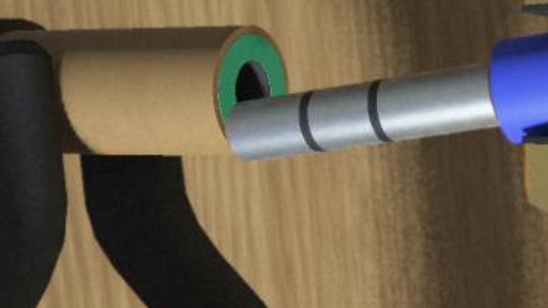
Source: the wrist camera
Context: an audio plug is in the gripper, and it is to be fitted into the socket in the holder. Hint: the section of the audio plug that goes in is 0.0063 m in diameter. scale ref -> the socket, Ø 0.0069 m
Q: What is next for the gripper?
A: Swing the audio plug's rear end 8° toward the bottom of the picture, pivoting on its tip. Shift the audio plug 4.6 mm toward the top of the picture and 7.7 mm further from the camera. Then guide it straight in.
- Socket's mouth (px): (253, 90)
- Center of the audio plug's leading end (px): (238, 133)
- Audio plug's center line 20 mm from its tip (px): (414, 106)
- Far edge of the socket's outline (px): (270, 91)
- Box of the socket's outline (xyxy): [234, 60, 270, 121]
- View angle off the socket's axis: 57°
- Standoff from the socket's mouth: 3.2 mm
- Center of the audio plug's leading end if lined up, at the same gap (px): (279, 90)
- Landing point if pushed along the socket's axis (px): (210, 132)
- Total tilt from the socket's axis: 8°
